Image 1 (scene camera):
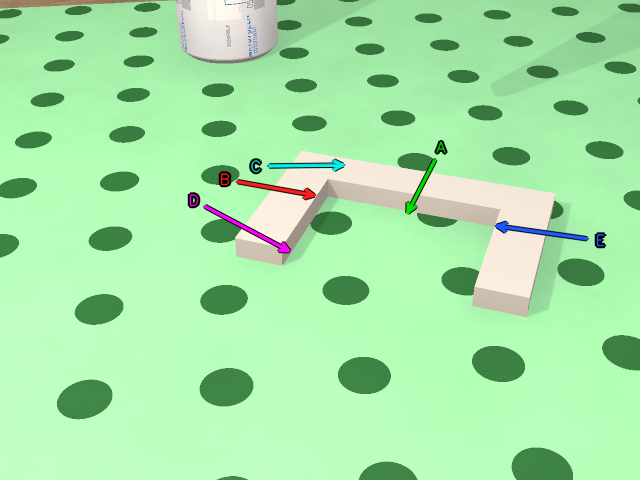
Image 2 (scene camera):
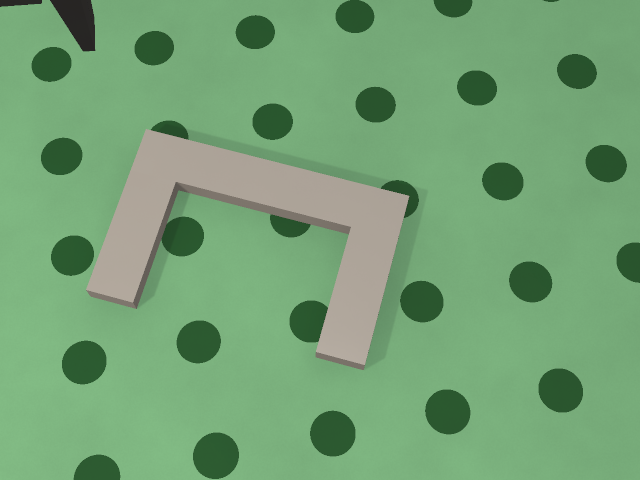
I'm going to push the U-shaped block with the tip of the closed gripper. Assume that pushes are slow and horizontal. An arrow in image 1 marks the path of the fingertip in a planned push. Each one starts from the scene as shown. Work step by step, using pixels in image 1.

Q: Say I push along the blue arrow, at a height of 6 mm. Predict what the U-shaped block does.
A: Center of mass: [406, 212]
Path: [586, 238] to [497, 226]
Looking along the push, its line passes 1 mm left of the center of mass.
That leaves almost no lever to turn it.
Answer: It slides along with almost no turn.

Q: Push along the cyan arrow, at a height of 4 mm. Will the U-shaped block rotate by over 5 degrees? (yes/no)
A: Center of mass: [406, 212]
Path: [269, 166] to [342, 165]
Looking along the push, its line passes 53 mm left of the center of mass.
Pushing on the left turns it clockwise.
Answer: yes
